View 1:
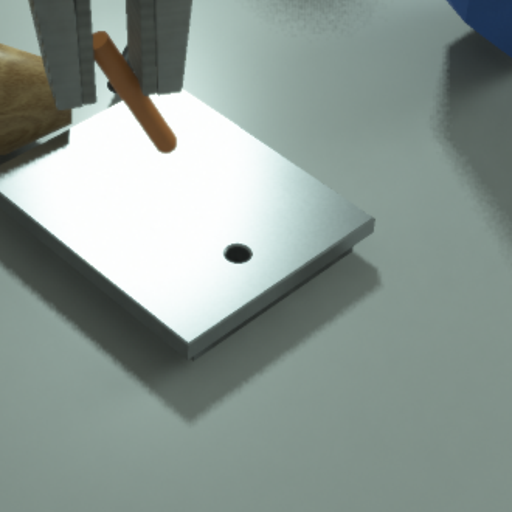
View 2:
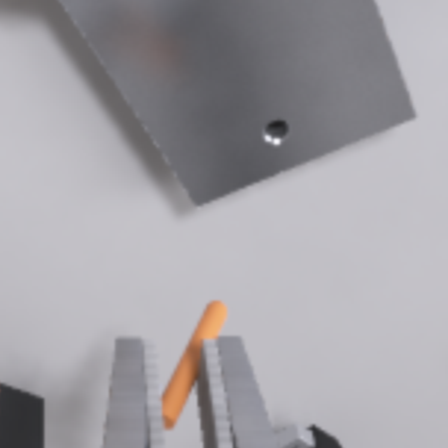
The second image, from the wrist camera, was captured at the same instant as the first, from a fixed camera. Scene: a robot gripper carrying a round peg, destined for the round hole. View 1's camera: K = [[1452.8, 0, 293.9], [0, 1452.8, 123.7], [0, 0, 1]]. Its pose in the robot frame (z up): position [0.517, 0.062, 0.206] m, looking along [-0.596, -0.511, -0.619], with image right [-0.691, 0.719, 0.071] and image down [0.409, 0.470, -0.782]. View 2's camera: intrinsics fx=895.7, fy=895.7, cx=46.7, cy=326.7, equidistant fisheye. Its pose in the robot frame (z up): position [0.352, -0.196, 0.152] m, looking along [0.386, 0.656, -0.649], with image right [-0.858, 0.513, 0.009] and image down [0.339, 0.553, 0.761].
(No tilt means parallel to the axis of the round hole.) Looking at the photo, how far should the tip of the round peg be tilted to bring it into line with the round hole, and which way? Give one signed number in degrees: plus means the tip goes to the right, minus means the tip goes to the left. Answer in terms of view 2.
-26°
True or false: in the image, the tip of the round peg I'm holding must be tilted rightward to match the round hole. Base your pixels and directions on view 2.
False
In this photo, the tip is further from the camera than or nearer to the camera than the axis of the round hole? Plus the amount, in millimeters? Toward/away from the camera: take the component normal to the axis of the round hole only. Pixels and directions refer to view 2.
4.7 mm further
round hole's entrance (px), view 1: [237, 253]
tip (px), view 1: [171, 149]
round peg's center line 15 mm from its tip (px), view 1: [132, 92]
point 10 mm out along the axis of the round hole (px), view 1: [240, 215]
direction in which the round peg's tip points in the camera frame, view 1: [0.37, 0.64, 0.68]
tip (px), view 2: [219, 304]
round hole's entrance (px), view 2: [277, 131]
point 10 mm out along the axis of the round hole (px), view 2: [287, 162]
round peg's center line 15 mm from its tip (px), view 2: [190, 364]
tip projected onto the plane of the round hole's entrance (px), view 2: [194, 170]
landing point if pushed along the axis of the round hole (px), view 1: [167, 303]
